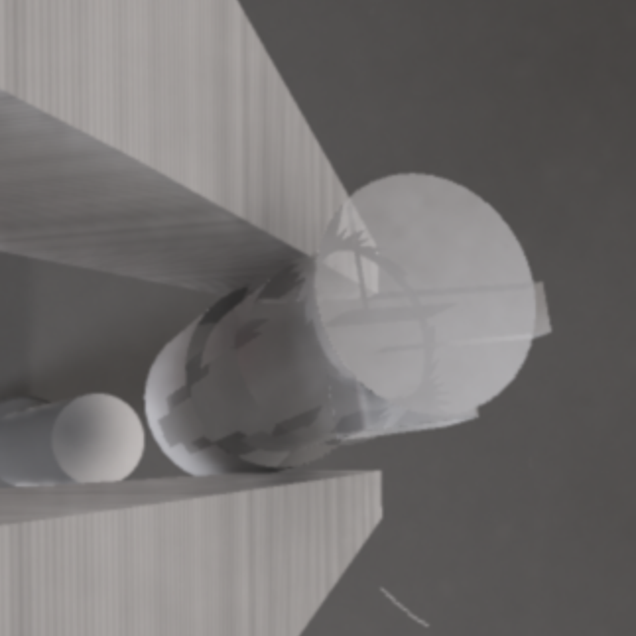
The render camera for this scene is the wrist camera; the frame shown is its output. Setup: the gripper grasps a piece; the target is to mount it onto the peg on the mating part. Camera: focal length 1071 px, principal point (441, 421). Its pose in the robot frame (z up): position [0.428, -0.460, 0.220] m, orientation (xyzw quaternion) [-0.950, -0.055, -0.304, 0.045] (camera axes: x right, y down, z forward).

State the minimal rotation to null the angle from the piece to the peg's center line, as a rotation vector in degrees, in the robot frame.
[4, 9, 0]
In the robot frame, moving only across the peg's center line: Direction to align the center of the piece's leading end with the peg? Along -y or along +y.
-y
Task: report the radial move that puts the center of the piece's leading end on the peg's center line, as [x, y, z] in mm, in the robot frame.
[-4.7, -3.8, 0.0]
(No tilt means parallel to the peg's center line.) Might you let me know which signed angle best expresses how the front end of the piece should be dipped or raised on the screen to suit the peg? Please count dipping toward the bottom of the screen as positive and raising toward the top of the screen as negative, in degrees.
-6°
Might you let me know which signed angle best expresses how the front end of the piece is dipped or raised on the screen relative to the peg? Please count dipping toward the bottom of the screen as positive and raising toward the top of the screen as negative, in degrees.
+6°
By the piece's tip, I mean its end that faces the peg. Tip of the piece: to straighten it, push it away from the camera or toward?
Toward
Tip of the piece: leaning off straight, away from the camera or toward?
Away
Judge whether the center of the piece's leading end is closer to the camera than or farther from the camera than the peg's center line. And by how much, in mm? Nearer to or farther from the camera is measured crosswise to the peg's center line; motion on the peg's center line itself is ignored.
5.6 mm farther
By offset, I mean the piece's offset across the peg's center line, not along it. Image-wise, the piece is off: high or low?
High
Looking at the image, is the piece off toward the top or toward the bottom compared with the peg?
It's off toward the top of the image.
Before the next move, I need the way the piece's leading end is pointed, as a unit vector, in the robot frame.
[0.15, -0.06, -0.99]
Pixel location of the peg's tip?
(98, 439)
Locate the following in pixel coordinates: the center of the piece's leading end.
(226, 402)
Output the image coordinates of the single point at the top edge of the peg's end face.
(92, 394)
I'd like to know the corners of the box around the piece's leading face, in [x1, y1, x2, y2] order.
[144, 323, 303, 483]
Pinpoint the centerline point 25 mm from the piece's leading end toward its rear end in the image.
(298, 363)
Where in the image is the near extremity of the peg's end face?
(52, 446)
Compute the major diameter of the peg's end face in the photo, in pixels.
92
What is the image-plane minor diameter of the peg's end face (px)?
91
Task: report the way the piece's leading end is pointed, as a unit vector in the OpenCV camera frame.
[-0.46, 0.13, 0.88]
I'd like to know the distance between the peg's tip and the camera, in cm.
15.5 cm
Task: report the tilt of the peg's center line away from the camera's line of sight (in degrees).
18
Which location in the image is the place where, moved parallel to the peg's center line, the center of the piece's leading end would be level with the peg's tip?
(135, 416)
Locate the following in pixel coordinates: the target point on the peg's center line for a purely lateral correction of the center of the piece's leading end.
(185, 429)
